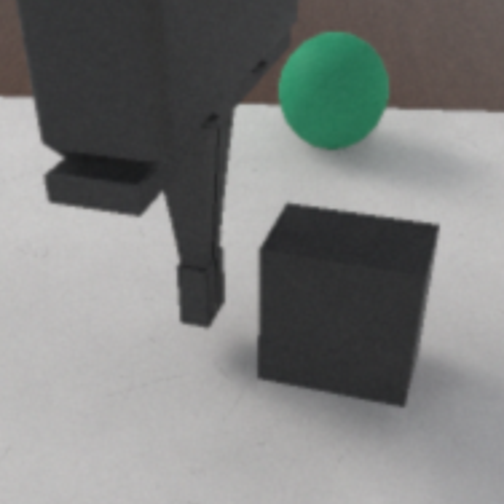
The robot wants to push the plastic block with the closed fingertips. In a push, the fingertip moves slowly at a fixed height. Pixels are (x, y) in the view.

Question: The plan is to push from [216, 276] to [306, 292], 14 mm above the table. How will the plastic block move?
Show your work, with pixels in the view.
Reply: In the view, it goes mostly right.
The center of mass is at [345, 304]. Projected to the push's height, it's at [343, 322].
The push's line passes above the center of mass.
Pushing right, above the center of mass, turns it clockwise.
Answer: It slides, and turns clockwise by about 5° (seen from above).
